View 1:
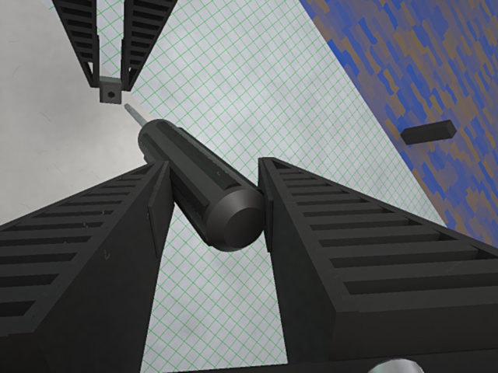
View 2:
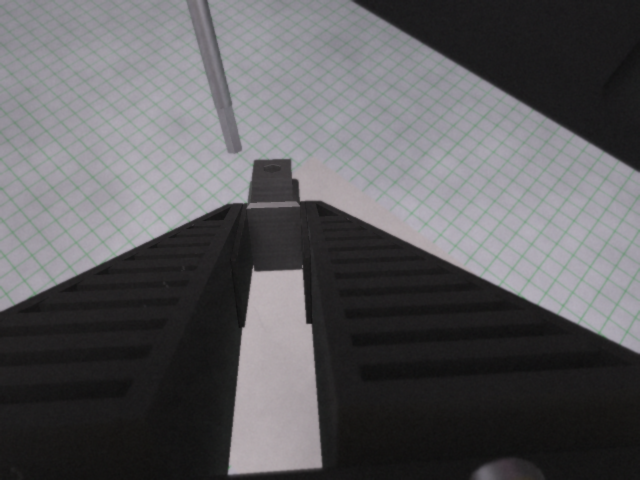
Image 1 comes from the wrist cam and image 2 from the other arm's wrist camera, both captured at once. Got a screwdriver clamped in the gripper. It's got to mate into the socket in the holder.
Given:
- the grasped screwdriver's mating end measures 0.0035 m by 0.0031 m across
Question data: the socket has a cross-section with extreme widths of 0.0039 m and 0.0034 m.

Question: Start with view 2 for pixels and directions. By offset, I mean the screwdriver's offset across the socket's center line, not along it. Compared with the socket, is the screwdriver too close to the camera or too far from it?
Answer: Too far

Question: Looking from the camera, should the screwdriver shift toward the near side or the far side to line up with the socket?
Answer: Near side

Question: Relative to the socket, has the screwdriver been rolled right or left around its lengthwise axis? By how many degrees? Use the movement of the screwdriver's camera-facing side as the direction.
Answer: Can't tell exactly from this view: somewhere between 15° left and 14° right. A closer look or another angle would help.
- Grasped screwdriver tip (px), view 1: (127, 106)
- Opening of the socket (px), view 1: (111, 95)
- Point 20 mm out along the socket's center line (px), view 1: (113, 104)
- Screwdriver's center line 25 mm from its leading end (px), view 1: (137, 117)
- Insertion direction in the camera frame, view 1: [-0.39, -0.44, 0.81]
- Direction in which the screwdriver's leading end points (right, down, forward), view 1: [-0.49, -0.40, 0.77]
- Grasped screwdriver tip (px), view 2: (235, 150)
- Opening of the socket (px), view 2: (272, 168)
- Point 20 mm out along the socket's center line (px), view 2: (264, 68)
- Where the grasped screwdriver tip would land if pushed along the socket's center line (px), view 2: (236, 159)
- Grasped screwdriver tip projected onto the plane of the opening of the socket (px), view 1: (126, 105)
